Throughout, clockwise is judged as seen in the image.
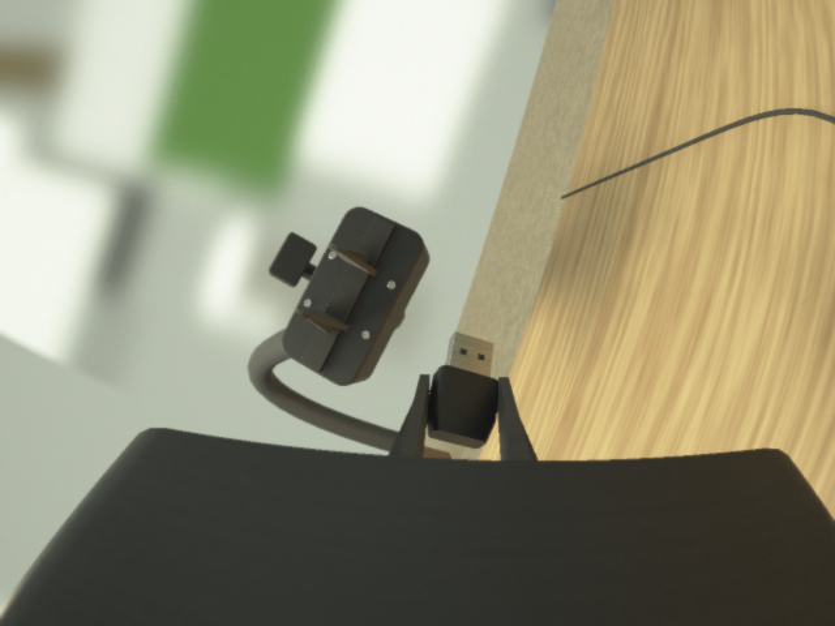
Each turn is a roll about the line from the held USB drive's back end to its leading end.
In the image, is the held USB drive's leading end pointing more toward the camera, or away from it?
away

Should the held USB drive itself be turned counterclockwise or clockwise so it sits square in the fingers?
counterclockwise
